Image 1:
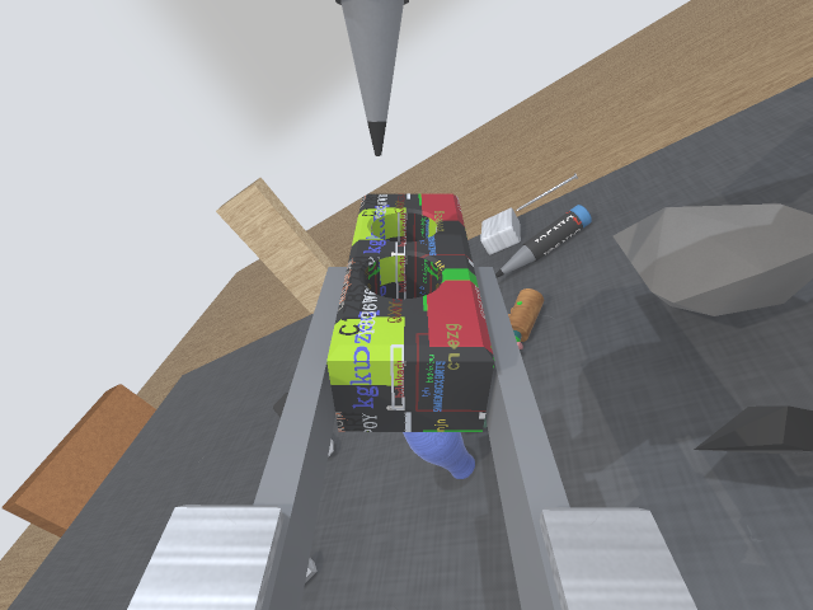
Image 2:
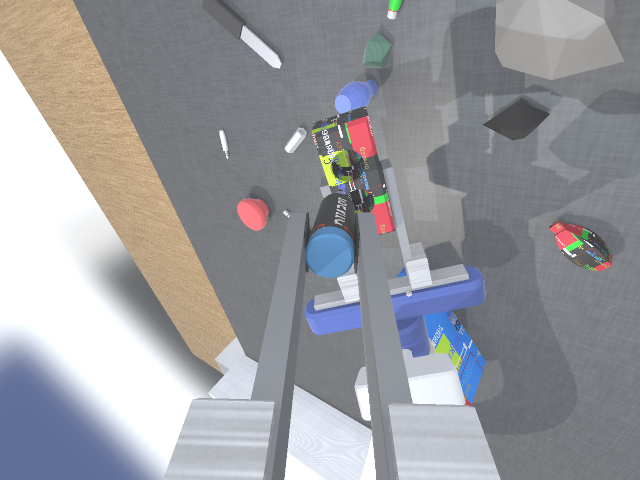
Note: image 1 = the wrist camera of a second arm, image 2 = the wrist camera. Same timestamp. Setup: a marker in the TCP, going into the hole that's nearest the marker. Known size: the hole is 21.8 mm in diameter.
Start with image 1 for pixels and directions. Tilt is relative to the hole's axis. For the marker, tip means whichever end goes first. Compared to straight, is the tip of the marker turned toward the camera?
Yes

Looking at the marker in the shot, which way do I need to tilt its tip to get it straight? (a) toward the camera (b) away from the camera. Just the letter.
b

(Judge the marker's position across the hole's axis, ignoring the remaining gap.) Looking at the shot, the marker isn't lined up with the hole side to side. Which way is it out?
Left

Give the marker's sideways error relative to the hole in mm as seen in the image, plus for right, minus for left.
-7.3 mm

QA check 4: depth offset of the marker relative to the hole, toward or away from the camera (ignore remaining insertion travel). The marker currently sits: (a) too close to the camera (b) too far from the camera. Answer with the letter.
a

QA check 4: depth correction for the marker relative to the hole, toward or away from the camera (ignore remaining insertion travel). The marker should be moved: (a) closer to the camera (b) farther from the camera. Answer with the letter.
b
